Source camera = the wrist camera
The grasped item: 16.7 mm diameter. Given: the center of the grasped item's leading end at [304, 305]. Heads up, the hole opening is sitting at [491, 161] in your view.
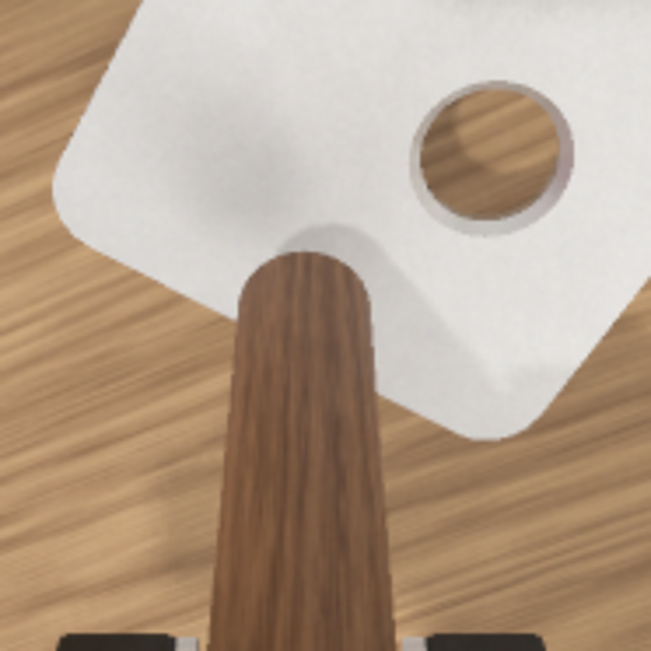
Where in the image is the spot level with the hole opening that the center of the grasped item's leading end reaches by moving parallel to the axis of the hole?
[304, 248]
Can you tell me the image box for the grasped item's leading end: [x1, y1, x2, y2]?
[252, 258, 356, 350]
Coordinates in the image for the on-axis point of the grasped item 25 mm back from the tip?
[303, 408]
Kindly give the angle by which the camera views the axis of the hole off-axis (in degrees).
23.0 deg
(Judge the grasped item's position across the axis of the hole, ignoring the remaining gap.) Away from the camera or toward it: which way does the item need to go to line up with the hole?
toward
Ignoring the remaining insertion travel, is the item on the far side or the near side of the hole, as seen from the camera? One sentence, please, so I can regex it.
It is on the far side.
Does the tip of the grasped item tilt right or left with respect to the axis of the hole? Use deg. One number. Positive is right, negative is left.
+0.3
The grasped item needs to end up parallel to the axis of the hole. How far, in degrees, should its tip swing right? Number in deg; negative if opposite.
-0.3
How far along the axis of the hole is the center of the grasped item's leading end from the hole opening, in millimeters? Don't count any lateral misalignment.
16.7 mm
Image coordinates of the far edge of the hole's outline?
[497, 225]
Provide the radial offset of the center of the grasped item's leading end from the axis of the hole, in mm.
27.7 mm
